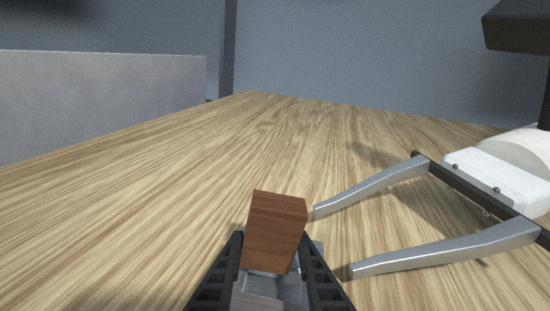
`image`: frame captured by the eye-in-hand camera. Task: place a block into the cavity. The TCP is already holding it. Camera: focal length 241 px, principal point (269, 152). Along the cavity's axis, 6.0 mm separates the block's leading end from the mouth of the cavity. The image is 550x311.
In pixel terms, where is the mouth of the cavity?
(273, 279)
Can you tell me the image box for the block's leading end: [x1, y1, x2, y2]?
[237, 246, 287, 275]
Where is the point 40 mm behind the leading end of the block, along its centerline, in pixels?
(277, 212)
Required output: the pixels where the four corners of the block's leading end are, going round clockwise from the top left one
(241, 246), (286, 253), (287, 275), (237, 267)
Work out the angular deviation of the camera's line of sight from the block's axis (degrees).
42.9 degrees
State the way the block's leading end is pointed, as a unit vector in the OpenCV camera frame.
[-0.21, 0.89, 0.40]
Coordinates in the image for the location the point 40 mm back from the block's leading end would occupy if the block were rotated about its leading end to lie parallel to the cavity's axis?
(269, 210)
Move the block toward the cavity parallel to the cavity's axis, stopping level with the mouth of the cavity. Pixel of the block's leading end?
(262, 267)
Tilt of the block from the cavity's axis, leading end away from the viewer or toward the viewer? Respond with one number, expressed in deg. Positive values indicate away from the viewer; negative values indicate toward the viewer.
+0.6
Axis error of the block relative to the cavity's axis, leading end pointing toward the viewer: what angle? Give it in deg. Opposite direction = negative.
-0.6
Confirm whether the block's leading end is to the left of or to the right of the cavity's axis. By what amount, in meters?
left, 0.0083 m
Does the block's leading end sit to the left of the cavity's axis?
yes
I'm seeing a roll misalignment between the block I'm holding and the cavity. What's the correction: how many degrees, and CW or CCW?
8.0° CW
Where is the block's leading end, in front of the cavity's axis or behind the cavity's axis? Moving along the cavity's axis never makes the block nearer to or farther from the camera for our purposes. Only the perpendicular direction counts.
behind
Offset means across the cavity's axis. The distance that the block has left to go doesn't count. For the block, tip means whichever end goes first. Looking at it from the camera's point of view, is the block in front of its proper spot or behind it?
behind
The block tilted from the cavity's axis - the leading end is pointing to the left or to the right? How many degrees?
left, 6.4 degrees
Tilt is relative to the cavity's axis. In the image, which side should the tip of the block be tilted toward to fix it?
Right
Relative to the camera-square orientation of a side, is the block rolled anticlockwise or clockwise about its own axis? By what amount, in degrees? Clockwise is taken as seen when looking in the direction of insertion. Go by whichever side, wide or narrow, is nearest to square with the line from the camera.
anticlockwise, 11.2 degrees
